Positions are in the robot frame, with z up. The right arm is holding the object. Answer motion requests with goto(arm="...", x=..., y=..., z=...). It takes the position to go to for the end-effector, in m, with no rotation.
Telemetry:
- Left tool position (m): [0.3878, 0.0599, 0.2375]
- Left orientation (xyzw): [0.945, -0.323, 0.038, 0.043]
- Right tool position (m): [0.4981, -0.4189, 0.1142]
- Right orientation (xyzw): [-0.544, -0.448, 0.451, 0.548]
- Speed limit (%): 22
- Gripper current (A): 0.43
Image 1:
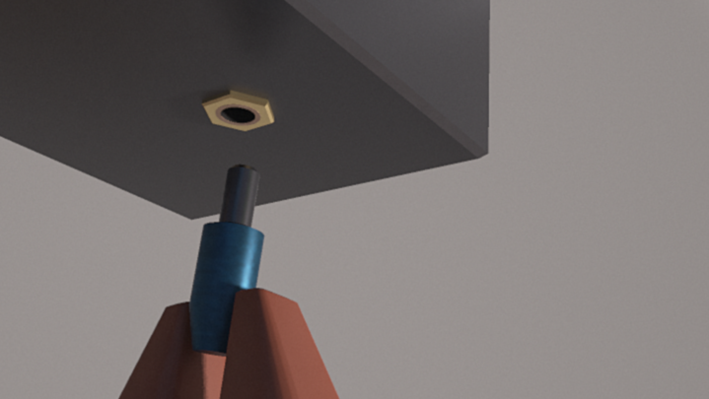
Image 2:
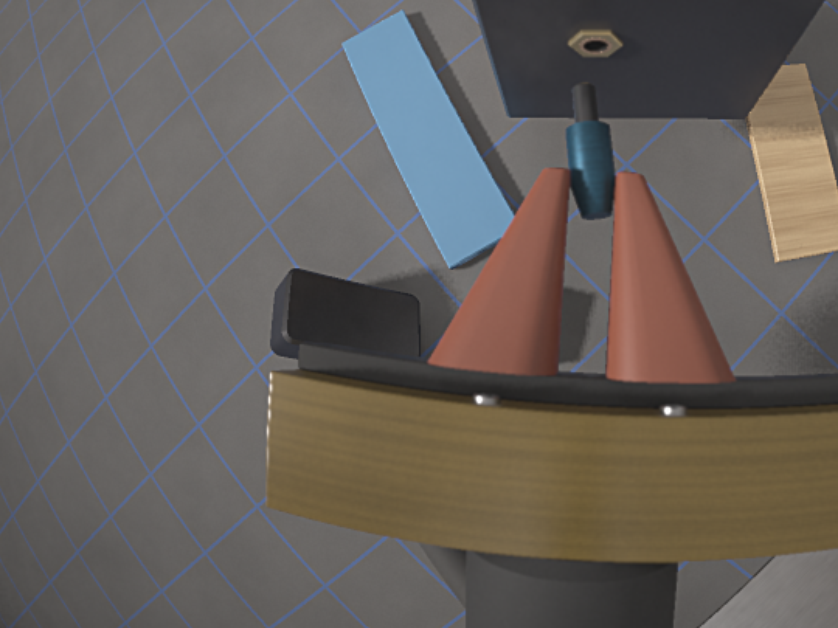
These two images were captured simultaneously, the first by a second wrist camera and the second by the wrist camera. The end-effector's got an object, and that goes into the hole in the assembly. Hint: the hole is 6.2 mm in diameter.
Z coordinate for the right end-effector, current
0.1142
